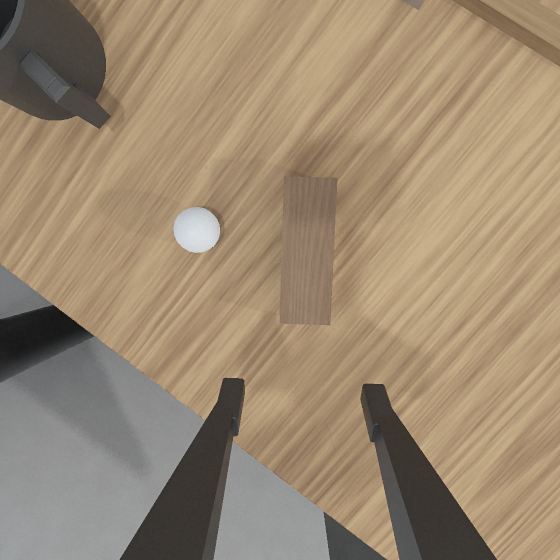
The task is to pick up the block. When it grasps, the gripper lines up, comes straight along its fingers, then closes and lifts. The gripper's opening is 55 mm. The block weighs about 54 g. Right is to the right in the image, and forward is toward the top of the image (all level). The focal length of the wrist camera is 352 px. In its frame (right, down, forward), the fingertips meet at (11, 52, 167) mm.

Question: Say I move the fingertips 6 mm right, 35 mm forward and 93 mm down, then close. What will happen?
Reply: It's held firmly, and lifts cleanly.

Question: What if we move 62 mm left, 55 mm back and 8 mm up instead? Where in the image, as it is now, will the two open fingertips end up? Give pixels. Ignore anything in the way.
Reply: (113, 505) and (229, 510)

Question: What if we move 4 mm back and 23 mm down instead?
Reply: (250, 376) and (352, 380)

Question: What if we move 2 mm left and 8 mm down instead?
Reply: (242, 379) and (353, 384)

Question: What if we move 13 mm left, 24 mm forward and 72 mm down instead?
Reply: (237, 308) and (319, 312)
